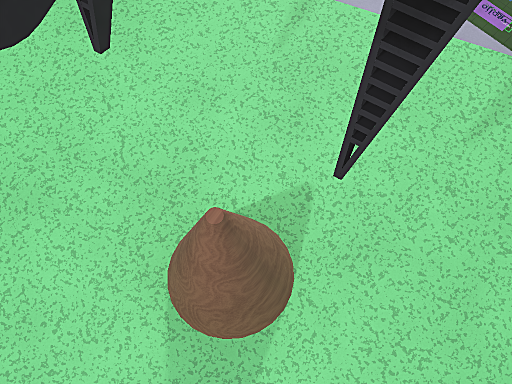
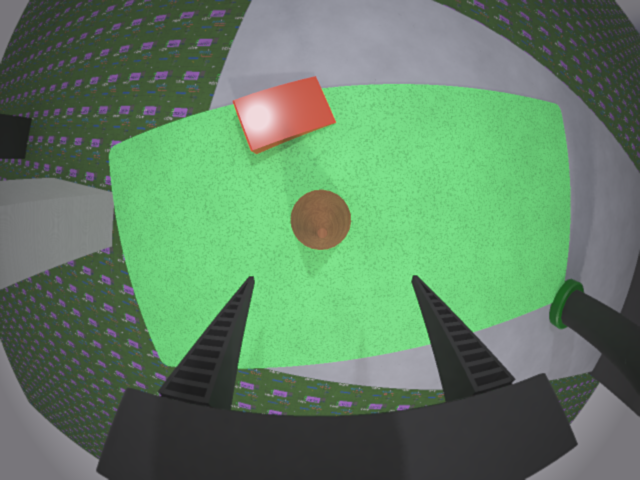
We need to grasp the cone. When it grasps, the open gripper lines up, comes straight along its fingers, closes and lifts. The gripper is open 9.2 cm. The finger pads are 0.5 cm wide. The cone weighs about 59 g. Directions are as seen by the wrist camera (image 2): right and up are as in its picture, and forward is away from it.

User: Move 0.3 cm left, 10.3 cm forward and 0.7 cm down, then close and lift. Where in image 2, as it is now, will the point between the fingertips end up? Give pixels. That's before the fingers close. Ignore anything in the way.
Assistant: [325, 271]

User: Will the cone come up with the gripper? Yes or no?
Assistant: No

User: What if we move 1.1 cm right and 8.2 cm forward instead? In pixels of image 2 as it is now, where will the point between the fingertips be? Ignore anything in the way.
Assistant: [341, 265]

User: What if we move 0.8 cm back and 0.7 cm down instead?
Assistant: [335, 294]
